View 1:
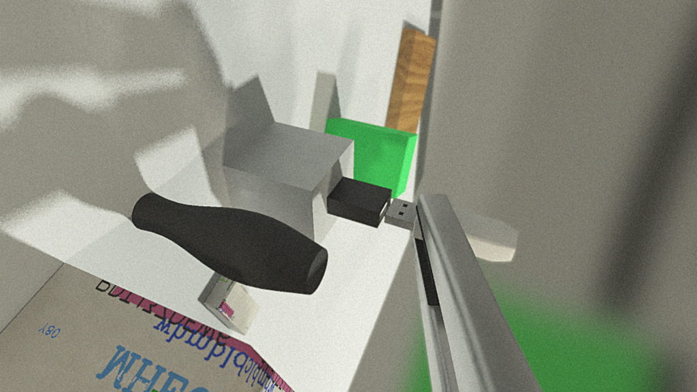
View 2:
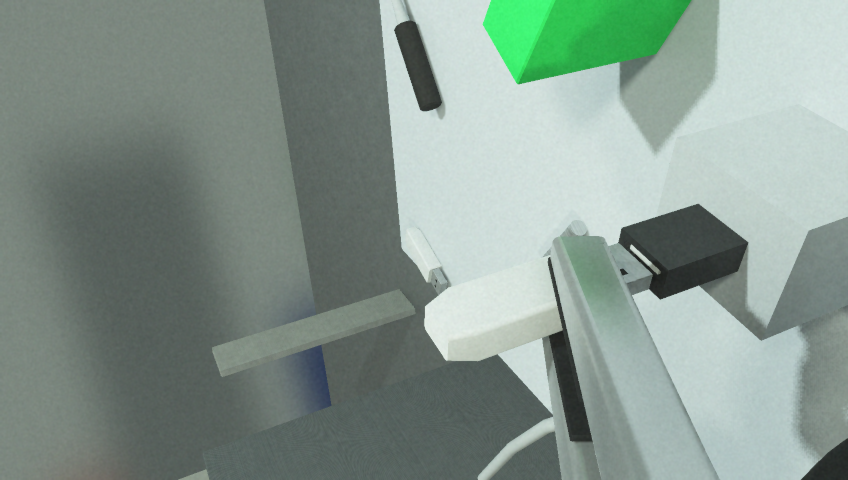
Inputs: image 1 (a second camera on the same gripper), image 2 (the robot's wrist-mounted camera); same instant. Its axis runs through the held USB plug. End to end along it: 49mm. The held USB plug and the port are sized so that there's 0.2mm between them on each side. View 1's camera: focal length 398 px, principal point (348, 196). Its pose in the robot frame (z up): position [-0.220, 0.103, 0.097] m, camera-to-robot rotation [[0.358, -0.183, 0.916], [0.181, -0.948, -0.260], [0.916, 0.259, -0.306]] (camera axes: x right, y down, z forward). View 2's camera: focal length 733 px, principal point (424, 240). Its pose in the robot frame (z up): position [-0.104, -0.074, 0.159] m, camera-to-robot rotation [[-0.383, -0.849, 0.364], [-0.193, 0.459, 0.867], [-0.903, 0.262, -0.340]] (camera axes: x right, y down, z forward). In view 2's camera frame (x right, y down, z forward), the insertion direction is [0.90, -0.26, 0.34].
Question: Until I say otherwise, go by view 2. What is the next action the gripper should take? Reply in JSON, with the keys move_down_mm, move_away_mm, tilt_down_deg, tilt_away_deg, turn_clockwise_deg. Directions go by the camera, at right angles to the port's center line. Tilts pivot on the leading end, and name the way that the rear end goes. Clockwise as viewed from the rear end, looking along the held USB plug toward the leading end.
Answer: {"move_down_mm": 0.0, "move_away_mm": 0.0, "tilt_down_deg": 0, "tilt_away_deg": 0, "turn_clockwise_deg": 0}
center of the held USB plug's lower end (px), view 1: (389, 209)
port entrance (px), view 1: (384, 208)
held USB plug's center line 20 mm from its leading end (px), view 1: (437, 223)
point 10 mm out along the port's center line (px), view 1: (408, 215)
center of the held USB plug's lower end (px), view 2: (633, 265)
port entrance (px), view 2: (640, 263)
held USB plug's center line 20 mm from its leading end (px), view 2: (557, 291)
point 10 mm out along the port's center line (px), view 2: (603, 275)
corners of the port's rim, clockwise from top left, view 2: (625, 238), (661, 271), (656, 288), (621, 255)
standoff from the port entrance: 2 mm
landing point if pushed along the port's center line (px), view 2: (640, 263)
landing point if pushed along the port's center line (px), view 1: (384, 208)
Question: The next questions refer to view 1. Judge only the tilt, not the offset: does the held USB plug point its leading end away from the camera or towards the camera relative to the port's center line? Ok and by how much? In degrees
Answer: 0°
